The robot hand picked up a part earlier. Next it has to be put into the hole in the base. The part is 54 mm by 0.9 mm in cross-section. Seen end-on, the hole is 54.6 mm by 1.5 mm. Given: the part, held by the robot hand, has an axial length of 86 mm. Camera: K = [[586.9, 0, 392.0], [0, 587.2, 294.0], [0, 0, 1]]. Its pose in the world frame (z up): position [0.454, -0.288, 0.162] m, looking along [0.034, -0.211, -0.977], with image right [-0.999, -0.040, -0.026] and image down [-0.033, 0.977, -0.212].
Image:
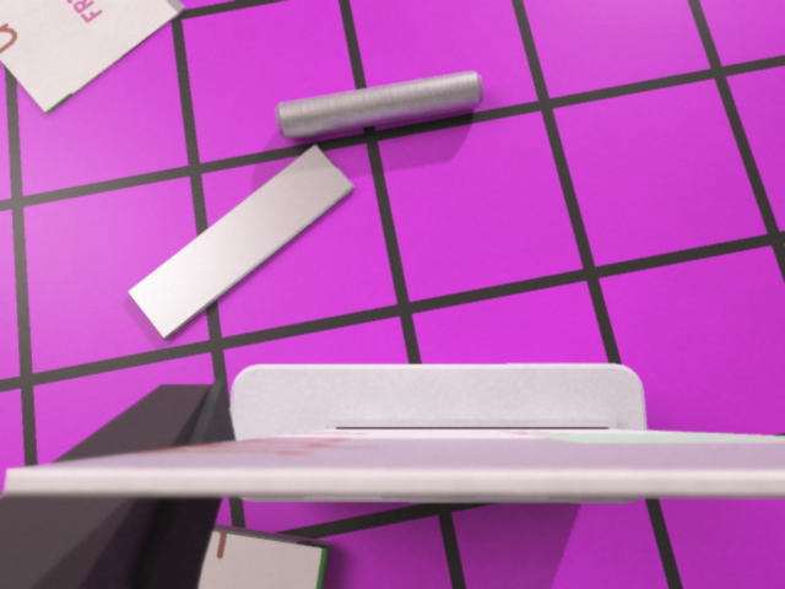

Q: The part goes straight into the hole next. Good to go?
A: Yes. It's lined up and straight, so push it straight in.
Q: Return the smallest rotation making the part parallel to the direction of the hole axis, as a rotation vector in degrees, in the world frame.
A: [0, 0, 0]
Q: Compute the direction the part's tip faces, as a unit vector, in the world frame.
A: [0.00, 0.00, -1.00]
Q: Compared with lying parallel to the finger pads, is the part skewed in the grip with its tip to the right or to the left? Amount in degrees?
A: 1° right
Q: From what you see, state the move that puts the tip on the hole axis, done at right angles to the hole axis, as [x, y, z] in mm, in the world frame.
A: [0.0, 0.0, 0.0]
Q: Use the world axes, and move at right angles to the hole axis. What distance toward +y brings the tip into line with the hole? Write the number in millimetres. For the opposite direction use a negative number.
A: 0.0
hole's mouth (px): (471, 430)
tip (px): (480, 432)
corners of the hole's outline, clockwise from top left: (340, 426), (604, 426), (605, 434), (340, 434)
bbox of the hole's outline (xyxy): [340, 426, 605, 434]
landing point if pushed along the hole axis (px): (472, 430)
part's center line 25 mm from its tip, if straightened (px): (502, 435)
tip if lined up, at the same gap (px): (480, 431)
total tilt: 0°
